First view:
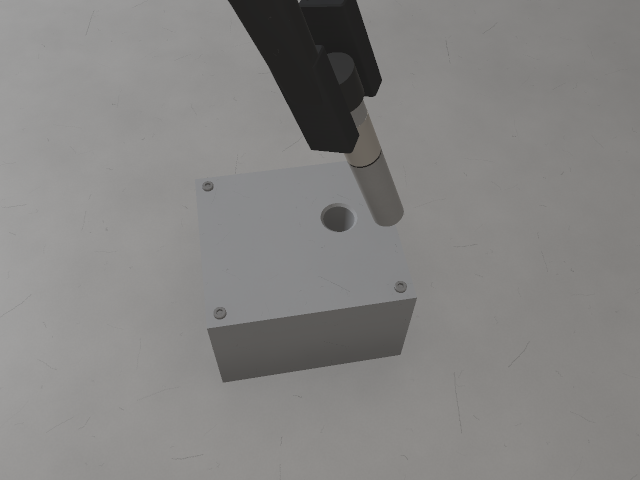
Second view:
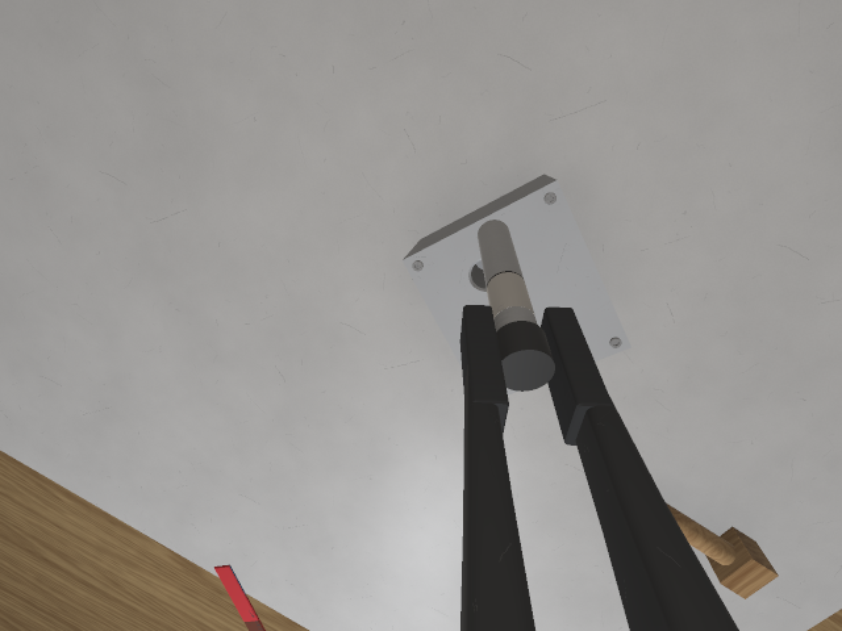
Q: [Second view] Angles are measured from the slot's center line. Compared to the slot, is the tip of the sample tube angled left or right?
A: Left.
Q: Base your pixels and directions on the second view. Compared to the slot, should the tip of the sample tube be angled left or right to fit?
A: Right.
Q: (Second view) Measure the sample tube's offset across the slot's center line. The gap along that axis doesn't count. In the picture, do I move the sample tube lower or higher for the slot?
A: Move it lower in the picture.
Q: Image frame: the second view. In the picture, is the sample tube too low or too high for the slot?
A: It's too high in the picture.
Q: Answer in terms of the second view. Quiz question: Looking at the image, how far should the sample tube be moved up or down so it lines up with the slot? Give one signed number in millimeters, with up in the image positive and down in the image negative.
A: -21.3 mm
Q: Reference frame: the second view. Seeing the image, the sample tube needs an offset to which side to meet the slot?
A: The left
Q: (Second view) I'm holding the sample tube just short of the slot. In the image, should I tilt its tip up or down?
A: Down
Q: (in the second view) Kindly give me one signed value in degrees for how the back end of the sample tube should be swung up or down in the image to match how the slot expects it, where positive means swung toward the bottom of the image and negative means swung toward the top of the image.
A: -17°
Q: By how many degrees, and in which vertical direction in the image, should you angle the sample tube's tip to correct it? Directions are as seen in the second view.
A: 17° down
